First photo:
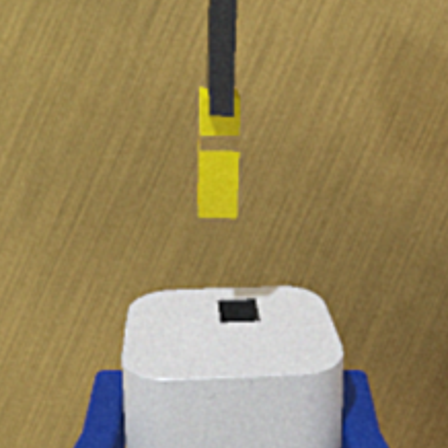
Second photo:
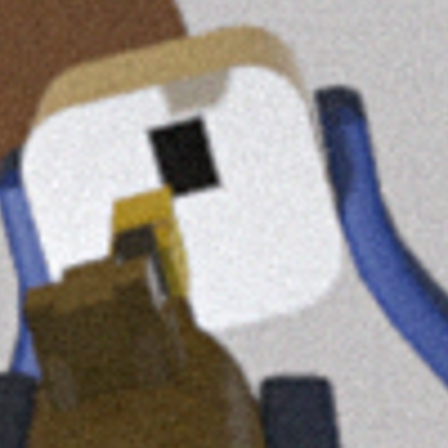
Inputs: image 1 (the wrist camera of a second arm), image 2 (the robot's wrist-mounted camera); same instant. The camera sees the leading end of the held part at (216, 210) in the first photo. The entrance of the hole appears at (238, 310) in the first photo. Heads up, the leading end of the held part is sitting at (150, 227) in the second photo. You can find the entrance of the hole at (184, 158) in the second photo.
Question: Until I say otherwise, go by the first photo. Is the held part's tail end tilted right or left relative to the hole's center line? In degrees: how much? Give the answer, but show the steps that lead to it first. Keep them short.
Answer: Leading end at (216, 210)
30 mm back along its center line: (220, 56)
If it were straight, that would be at (214, 56)
The difference has a component of 6.3 px right
At about 5.4 px/mm, that's 6.3 / 5.4 = 1.2 mm
Its tail end leans asin(1.2 / 30) = 2° that way, so its leading end points left
Answer: 2° right
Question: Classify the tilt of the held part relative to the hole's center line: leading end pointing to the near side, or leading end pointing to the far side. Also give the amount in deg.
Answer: 0°
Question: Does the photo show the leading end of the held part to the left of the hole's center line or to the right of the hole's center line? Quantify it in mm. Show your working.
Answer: Leading end at (216, 210), hole at (238, 310)
Gap along the axis ≈ 21.9 mm
Pushed straight in, it lands at (218, 313)
Its miss has a component of 20.4 px left
Scale that way ≈ 4.97 px/mm
Offset = 20.4 / 4.97 = 4.1 mm
Answer: 4.1 mm left
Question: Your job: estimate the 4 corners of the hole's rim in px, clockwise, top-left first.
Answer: (218, 300), (254, 298), (259, 321), (221, 322)
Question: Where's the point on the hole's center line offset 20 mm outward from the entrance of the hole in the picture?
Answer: (237, 216)
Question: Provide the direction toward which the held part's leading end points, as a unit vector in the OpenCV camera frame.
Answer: [-0.03, 0.97, 0.23]
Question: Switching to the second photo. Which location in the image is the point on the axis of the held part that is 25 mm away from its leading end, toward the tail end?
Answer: (149, 300)
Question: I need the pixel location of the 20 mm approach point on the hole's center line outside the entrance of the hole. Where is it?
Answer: (180, 205)
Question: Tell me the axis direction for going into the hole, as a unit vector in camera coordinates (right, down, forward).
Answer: [0.04, -0.14, 0.99]
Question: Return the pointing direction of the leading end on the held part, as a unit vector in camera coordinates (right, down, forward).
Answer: [0.00, -0.12, 0.99]
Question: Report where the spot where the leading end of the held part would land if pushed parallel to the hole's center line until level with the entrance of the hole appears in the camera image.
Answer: (157, 173)
